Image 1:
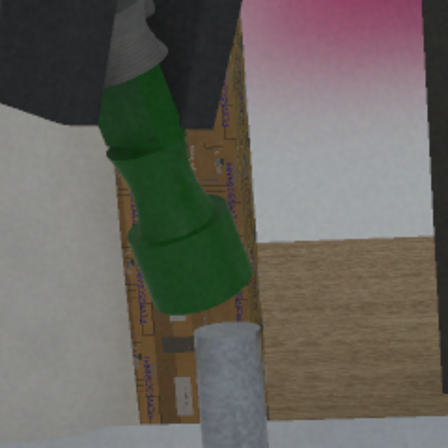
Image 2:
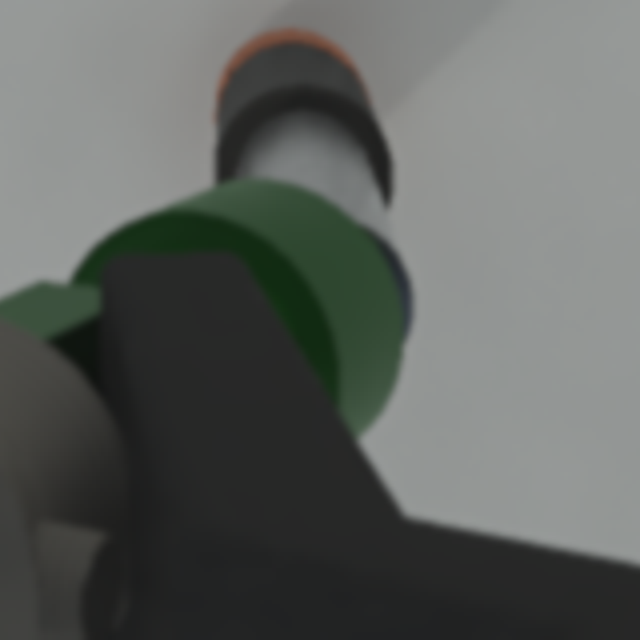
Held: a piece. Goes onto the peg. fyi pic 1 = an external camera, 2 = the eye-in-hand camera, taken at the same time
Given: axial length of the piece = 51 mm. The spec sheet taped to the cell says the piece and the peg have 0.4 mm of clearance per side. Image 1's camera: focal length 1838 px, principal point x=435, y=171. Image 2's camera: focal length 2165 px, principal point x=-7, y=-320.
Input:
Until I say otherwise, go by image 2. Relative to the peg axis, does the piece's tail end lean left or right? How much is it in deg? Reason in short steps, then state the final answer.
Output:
Leading end at x=269, y=319
30 mm back along its center line: x=66, y=442
If it were straight, that would be at x=279, y=473
The difference has a component of 213.5 px left
At about 20.87 px/mm, that's 213.5 / 20.87 = 10.2 mm
Its tail end leans asin(10.2 / 30) = 20° that way, so its leading end points right
So: left, 20 deg
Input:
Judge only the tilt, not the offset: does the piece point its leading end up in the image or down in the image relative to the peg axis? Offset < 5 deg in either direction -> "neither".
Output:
neither
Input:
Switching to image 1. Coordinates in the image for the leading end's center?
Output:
x=203, y=288
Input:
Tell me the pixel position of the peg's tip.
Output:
x=226, y=329
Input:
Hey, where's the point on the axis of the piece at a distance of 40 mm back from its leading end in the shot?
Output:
x=119, y=72
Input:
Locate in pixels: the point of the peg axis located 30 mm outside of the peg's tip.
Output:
x=213, y=153
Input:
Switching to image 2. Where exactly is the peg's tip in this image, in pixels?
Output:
x=327, y=302
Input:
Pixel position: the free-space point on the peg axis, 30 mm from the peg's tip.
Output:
x=352, y=440
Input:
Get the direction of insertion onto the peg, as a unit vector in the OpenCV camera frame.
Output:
[0.11, 0.05, 0.99]
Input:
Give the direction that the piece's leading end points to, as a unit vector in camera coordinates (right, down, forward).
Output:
[0.44, 0.06, 0.89]
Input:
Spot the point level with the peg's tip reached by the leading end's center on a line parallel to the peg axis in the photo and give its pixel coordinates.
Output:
x=267, y=290
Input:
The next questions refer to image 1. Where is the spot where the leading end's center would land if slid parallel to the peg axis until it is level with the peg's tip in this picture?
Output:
x=207, y=334
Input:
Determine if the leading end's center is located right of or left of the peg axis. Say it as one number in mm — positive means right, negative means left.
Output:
-3.3
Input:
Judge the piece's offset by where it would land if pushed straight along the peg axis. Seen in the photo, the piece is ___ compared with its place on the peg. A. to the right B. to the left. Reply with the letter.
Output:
B
